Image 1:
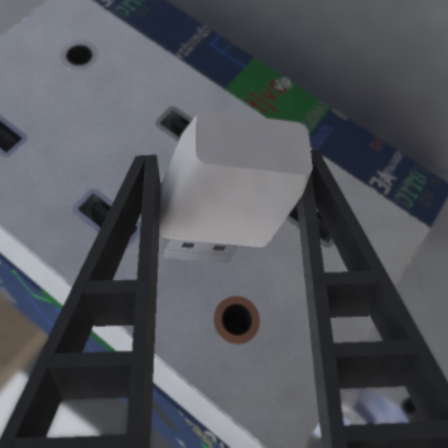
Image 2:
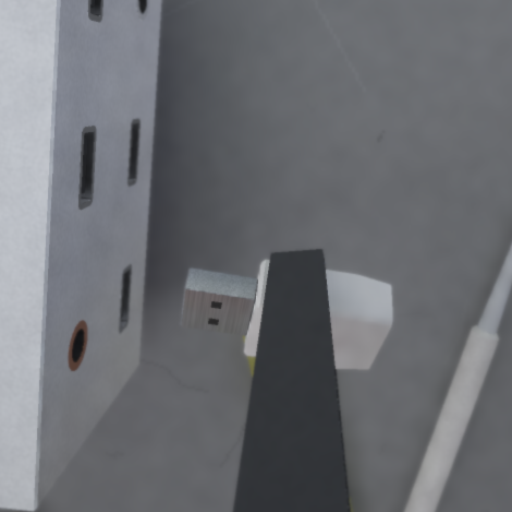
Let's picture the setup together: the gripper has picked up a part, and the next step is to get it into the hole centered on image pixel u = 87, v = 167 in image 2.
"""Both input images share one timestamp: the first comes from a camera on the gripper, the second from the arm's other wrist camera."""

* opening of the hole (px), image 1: (107, 218)
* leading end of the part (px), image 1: (195, 248)
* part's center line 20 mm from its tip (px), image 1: (226, 193)
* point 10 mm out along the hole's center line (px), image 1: (107, 196)
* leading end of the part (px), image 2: (184, 297)
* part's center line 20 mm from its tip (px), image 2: (297, 315)
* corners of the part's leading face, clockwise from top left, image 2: (189, 266), (184, 305), (179, 326), (184, 288)
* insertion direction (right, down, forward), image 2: [-1.00, -0.09, 0.03]
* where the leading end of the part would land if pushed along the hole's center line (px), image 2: (79, 287)
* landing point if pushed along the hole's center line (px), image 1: (187, 287)
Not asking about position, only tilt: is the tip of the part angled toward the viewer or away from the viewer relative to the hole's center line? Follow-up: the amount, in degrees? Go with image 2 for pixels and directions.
toward, 8°
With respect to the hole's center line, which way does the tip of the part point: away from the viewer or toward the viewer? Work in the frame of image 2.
toward
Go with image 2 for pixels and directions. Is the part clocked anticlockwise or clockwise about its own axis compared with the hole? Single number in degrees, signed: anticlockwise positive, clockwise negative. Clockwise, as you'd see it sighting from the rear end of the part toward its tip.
37
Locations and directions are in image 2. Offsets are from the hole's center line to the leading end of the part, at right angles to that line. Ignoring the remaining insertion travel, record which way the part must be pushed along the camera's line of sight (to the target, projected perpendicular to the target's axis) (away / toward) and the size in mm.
Toward, 4.3 mm
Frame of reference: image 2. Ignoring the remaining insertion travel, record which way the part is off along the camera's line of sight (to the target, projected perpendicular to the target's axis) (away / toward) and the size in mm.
Away, 4.3 mm
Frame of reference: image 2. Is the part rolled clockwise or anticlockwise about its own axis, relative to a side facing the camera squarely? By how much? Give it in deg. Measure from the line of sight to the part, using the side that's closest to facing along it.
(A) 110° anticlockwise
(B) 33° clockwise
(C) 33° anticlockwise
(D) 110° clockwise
B
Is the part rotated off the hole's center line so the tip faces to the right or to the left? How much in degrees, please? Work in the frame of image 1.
left, 9°
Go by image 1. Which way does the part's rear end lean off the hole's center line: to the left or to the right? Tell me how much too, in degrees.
right, 9°
